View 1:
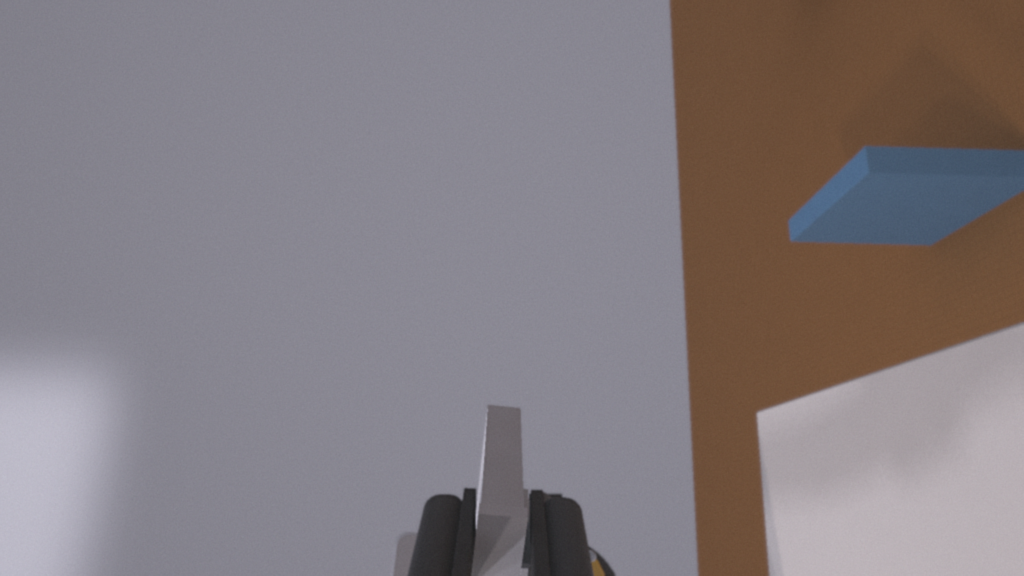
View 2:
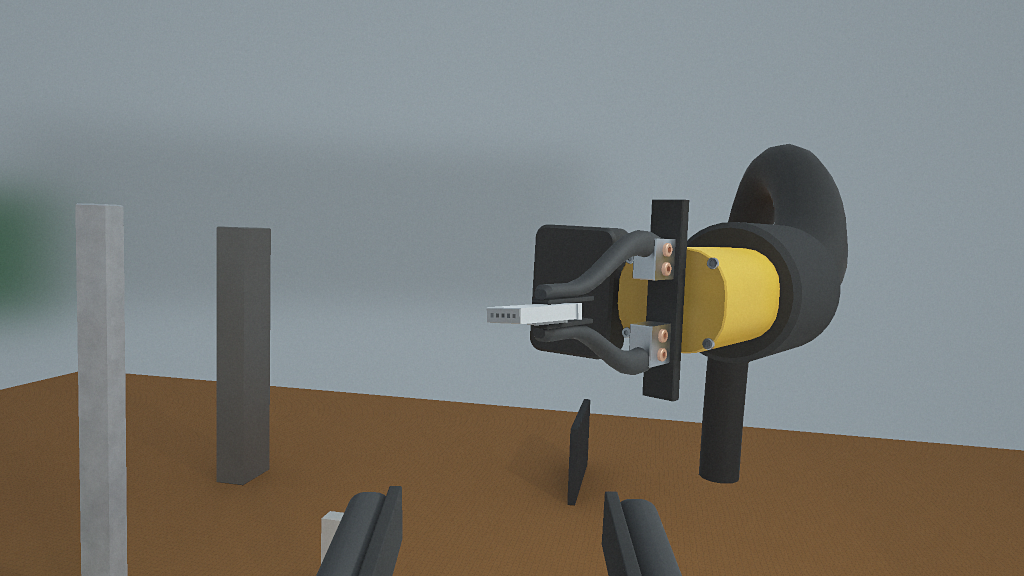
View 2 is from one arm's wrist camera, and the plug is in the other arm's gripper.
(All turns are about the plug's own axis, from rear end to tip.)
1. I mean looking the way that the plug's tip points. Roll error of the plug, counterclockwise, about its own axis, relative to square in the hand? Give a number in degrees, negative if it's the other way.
-5

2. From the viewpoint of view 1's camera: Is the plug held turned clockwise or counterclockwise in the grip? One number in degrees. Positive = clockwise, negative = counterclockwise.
5

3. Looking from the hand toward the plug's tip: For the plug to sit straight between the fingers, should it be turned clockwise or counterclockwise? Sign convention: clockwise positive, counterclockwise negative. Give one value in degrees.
-5
